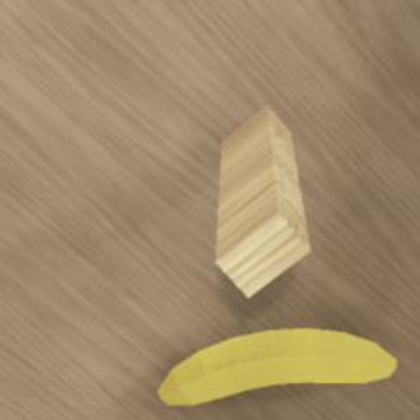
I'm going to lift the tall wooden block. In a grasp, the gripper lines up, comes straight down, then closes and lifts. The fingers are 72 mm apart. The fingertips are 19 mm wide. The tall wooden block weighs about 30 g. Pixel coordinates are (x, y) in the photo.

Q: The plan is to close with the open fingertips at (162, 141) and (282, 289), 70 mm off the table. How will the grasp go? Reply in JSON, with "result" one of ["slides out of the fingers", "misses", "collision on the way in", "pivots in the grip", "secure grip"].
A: {"result": "secure grip"}
